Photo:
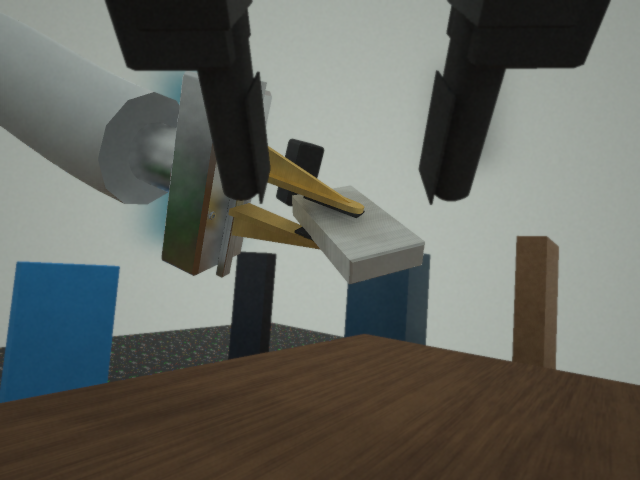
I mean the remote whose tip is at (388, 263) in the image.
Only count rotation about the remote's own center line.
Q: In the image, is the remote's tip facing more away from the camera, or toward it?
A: Toward

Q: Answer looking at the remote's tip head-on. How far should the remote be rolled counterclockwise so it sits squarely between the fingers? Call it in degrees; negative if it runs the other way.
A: -17

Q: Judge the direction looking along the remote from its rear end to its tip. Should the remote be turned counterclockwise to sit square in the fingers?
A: Yes

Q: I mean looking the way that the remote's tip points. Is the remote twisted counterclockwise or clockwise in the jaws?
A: Clockwise

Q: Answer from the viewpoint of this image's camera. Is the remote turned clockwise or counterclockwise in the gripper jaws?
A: Counterclockwise
